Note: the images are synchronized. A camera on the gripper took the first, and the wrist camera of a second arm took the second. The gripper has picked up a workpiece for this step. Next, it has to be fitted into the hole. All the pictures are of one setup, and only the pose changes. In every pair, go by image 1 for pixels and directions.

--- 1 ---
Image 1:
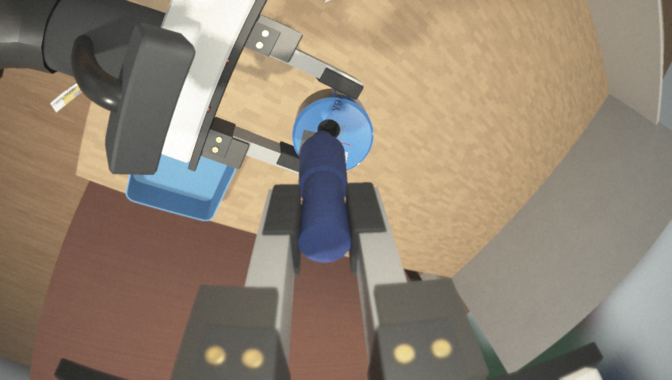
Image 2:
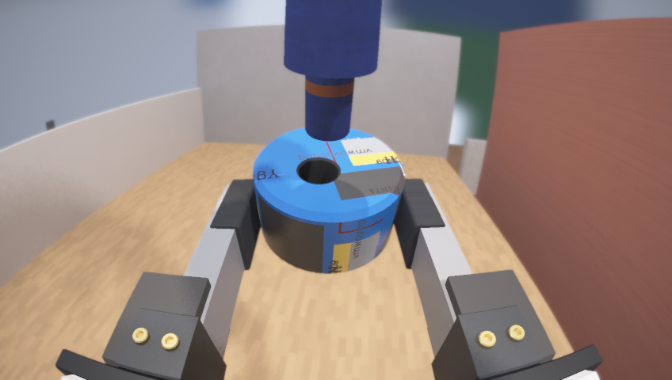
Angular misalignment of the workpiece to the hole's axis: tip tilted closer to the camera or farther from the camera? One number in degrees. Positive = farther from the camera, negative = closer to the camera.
0.0
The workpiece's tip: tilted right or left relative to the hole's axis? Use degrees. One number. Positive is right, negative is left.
0.0
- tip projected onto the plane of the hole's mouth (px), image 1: [321, 130]
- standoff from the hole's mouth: 0.018 m

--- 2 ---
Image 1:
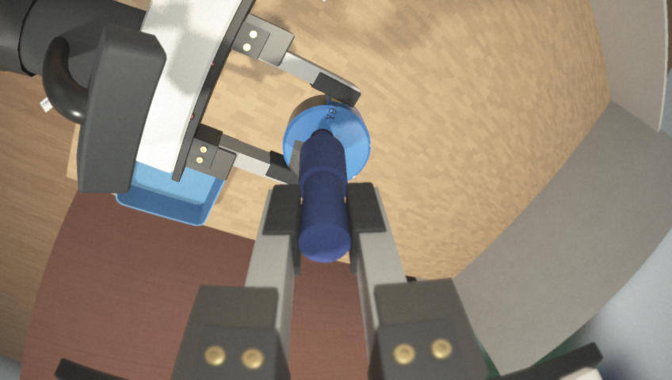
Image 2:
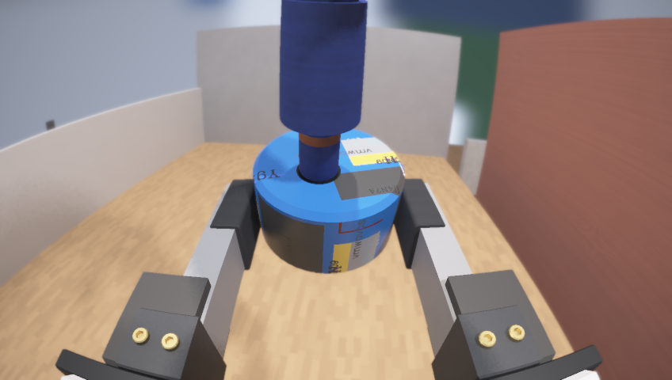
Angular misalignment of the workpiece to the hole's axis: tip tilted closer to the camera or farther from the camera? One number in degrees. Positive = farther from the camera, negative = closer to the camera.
0.0
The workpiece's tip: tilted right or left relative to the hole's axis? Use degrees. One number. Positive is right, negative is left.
0.0
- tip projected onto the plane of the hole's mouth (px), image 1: [322, 140]
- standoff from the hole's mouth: 0.000 m

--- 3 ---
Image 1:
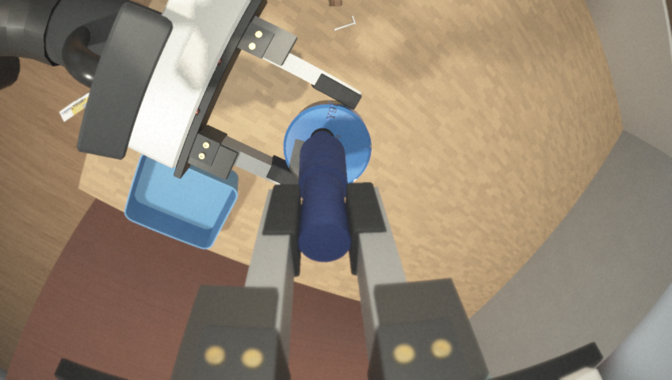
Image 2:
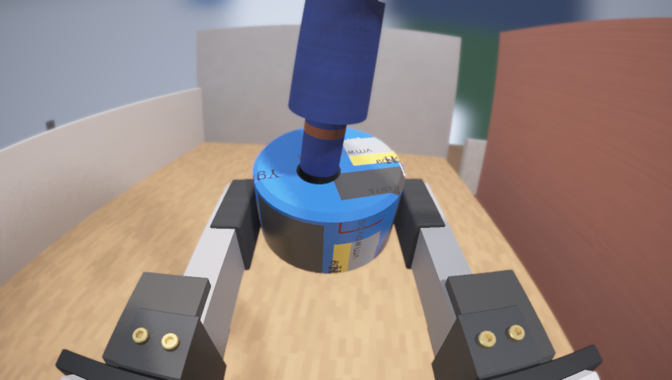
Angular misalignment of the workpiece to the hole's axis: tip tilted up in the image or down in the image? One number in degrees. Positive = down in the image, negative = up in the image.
-8.8
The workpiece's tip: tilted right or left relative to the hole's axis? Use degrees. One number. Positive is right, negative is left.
-3.4
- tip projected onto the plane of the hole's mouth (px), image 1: [322, 140]
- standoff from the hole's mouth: 0.001 m

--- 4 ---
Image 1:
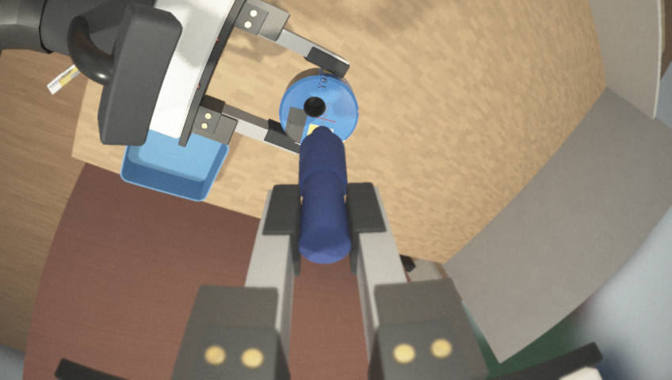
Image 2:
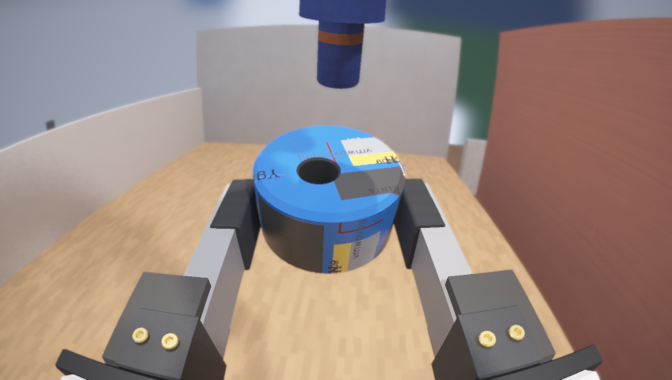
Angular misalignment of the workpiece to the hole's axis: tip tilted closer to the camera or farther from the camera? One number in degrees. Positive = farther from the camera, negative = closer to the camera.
0.0
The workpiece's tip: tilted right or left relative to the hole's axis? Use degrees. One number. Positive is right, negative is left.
0.0
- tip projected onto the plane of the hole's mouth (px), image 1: [321, 118]
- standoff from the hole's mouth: 0.029 m

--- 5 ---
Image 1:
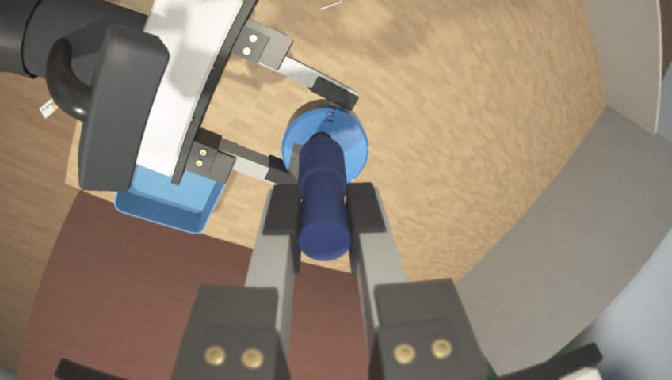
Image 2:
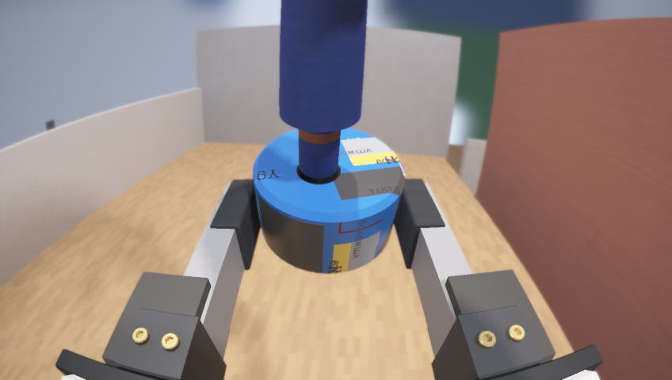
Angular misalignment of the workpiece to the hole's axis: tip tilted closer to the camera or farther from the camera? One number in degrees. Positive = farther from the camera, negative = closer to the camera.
0.0
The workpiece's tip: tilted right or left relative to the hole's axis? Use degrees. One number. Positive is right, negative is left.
0.1
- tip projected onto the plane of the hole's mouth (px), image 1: [321, 143]
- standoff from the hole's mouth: 0.001 m
